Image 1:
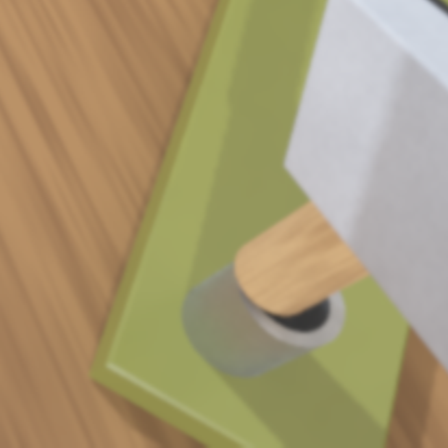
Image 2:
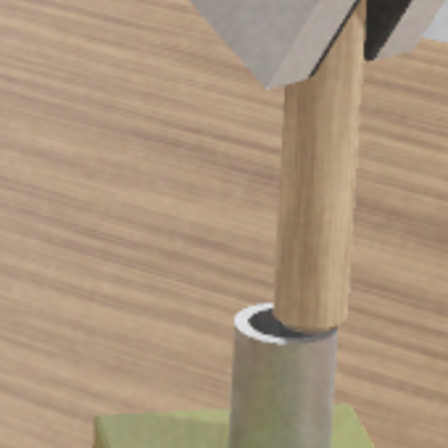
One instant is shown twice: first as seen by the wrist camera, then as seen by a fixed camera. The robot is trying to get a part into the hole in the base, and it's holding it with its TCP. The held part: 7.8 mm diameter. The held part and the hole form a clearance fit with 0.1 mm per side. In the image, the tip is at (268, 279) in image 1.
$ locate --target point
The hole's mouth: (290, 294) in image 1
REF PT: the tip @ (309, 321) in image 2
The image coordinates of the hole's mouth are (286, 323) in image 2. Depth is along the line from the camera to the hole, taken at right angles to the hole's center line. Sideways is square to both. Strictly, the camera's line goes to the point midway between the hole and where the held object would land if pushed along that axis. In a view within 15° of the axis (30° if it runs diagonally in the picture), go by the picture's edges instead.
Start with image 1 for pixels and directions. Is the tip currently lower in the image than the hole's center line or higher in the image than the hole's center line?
higher

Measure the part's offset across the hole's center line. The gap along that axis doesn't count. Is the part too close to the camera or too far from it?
Too close

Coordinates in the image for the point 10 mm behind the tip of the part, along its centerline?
(314, 252)

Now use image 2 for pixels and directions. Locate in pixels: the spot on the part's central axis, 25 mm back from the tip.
(322, 95)

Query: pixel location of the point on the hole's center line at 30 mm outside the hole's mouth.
(301, 49)

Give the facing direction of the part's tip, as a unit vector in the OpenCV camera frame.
[-0.04, 0.96, 0.26]

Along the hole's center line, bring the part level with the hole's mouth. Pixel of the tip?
(309, 323)

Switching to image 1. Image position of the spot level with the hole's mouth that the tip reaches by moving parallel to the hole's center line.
(268, 280)
